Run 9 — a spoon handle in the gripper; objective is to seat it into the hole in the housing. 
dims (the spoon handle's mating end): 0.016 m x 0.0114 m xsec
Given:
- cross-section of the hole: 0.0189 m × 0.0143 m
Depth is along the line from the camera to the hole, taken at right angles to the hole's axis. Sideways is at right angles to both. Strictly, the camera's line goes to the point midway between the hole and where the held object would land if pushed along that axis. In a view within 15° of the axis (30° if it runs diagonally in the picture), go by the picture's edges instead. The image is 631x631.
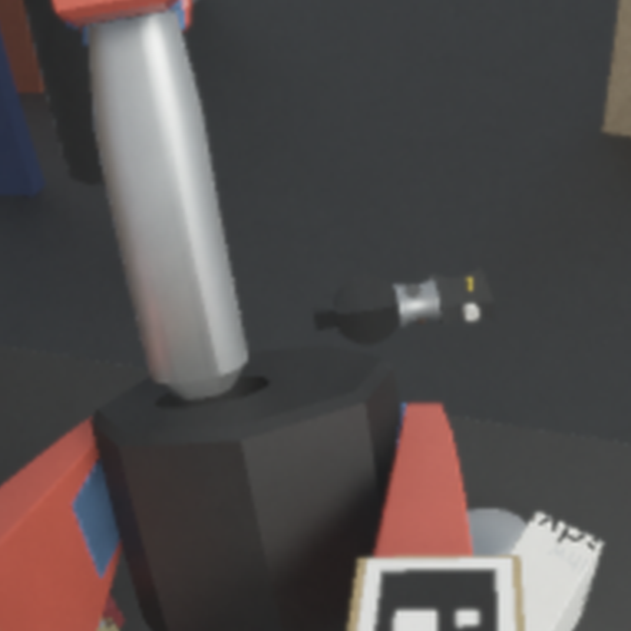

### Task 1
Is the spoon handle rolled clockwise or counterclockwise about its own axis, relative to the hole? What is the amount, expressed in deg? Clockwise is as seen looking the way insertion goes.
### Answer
clockwise, 8°
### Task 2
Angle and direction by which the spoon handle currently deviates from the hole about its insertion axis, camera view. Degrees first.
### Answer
8° clockwise
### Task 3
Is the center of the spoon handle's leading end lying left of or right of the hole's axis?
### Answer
left
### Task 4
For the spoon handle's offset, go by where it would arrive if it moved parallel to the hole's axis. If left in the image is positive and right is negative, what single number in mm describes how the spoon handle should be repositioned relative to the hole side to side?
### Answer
-1.1 mm
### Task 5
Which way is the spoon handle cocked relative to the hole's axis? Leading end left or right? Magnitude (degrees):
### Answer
right, 3°
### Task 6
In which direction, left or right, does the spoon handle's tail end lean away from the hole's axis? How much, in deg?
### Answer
left, 3°
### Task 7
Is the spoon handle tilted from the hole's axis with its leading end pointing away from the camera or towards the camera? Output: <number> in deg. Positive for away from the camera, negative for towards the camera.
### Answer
9
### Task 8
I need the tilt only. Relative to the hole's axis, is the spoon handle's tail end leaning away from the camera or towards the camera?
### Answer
towards
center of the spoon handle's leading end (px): (204, 388)
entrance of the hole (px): (212, 391)
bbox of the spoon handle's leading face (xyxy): [176, 377, 233, 399]
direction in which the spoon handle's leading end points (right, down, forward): [0.09, 0.88, 0.46]
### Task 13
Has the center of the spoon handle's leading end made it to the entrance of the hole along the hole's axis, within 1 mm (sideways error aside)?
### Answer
yes
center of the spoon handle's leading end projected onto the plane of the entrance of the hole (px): (205, 392)
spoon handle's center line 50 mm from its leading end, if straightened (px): (157, 74)
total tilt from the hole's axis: 9°
